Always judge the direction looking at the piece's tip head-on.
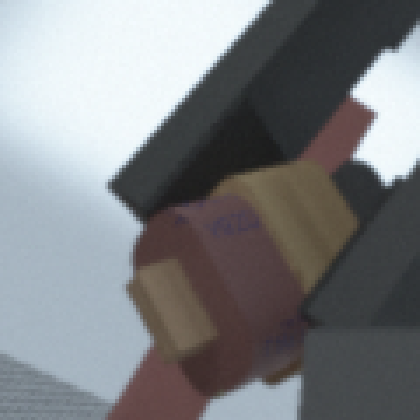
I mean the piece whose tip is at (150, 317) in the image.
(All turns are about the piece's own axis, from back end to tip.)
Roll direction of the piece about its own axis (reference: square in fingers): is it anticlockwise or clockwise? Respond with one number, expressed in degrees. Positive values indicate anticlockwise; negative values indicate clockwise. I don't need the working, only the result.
-32
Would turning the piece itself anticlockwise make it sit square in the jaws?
yes
